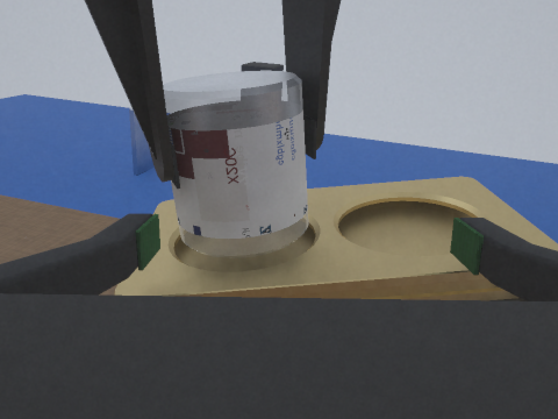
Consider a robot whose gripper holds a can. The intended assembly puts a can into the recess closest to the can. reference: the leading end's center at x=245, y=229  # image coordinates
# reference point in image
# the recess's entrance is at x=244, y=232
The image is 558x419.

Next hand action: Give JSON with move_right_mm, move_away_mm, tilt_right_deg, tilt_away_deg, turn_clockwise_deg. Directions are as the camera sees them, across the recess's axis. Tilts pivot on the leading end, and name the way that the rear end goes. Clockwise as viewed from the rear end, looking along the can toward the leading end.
{"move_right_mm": -0.4, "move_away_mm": 2.2, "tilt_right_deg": 0, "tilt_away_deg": 0, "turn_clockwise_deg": 0}
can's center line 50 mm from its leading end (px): x=231, y=106
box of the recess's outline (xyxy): [173, 205, 315, 269]
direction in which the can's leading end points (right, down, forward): [0.07, 0.91, 0.41]
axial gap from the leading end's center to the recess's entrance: 2.5 mm
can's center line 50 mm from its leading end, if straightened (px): x=231, y=106
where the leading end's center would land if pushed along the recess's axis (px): x=245, y=235
